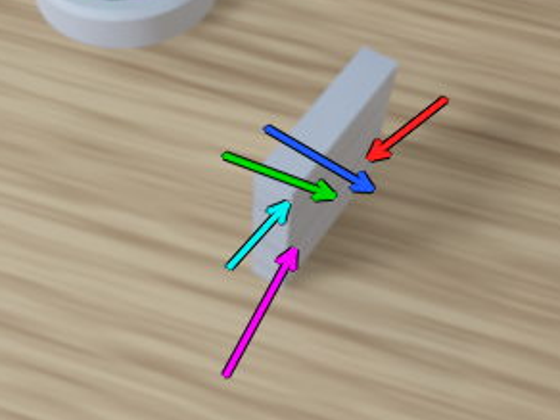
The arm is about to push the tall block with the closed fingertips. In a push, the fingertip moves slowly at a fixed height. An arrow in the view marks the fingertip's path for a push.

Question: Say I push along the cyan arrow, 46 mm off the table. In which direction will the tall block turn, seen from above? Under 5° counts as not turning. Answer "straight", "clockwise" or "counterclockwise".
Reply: straight
